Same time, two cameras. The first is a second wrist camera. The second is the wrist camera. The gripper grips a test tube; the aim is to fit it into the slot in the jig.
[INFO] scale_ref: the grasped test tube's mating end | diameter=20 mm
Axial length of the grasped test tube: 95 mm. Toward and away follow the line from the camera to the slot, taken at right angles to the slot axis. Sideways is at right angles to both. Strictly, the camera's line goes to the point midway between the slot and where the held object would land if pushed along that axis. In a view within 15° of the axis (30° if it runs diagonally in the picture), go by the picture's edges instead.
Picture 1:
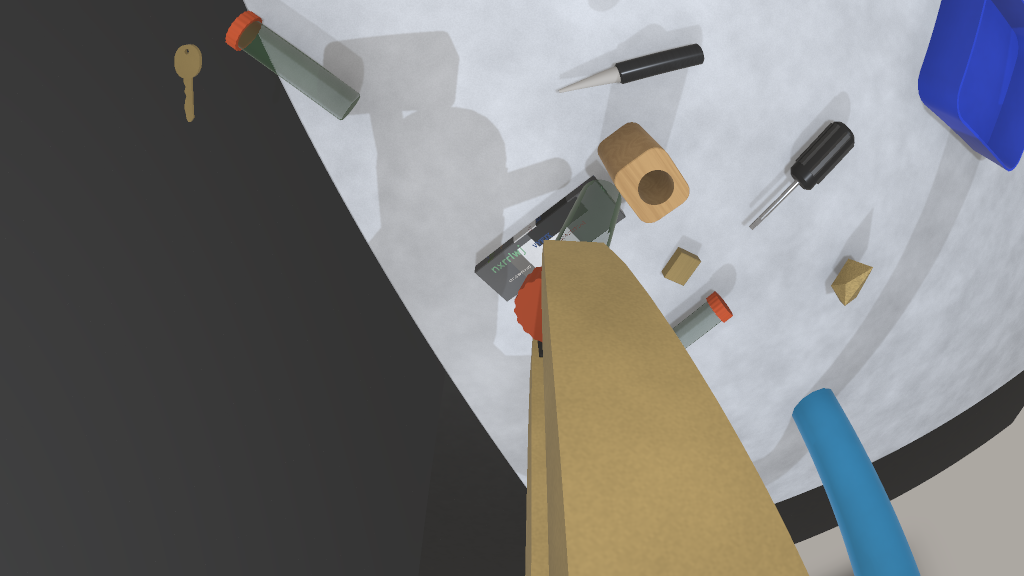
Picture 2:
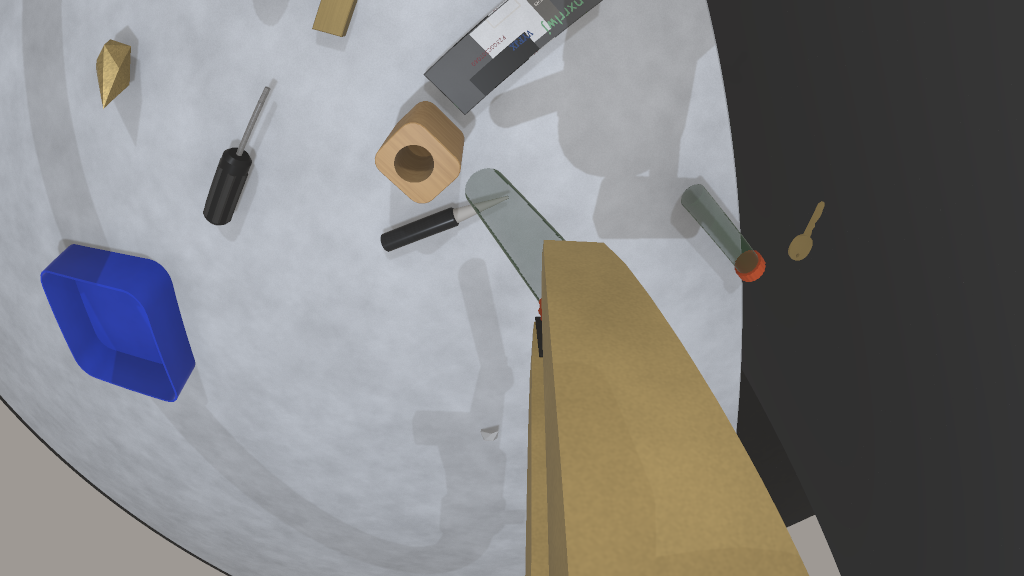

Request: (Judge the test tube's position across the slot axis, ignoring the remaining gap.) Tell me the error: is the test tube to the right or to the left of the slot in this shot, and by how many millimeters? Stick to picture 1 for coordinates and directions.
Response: To the left, 27.5 millimeters
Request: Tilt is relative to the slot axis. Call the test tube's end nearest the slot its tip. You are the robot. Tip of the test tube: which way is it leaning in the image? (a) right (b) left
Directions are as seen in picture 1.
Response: a
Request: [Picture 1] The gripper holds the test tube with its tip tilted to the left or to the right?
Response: The tip is tilted to the right.
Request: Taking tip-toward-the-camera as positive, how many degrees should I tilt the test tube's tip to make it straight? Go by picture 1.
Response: 12 degrees
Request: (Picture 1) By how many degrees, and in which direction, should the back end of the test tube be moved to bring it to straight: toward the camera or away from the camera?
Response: 12°, away from the camera
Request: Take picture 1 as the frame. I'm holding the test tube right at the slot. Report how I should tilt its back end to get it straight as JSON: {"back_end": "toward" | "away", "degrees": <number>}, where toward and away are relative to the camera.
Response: {"back_end": "away", "degrees": 12}
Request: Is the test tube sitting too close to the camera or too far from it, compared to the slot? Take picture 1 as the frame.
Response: Too close
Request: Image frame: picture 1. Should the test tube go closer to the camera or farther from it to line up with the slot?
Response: Farther
